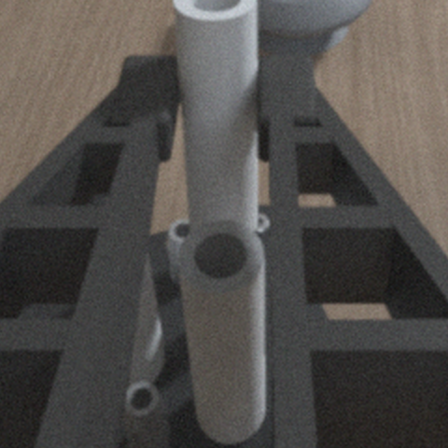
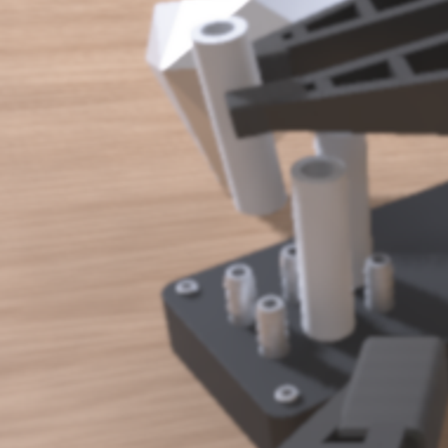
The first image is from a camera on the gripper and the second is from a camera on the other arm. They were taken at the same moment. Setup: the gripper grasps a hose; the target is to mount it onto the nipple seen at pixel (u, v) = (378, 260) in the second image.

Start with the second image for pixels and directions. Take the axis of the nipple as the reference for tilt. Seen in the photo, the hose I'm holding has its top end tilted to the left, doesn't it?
Yes
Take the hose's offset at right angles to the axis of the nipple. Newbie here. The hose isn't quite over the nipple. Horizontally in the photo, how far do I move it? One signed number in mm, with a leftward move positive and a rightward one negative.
-24 mm
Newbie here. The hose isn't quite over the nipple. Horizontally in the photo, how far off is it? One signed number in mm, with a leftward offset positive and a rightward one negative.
+24 mm
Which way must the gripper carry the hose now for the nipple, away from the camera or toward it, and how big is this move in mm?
Toward the camera, 8 mm.
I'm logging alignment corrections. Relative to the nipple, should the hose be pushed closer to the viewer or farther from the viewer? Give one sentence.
It should be pushed closer to the viewer.
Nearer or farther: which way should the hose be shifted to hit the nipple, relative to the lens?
Nearer
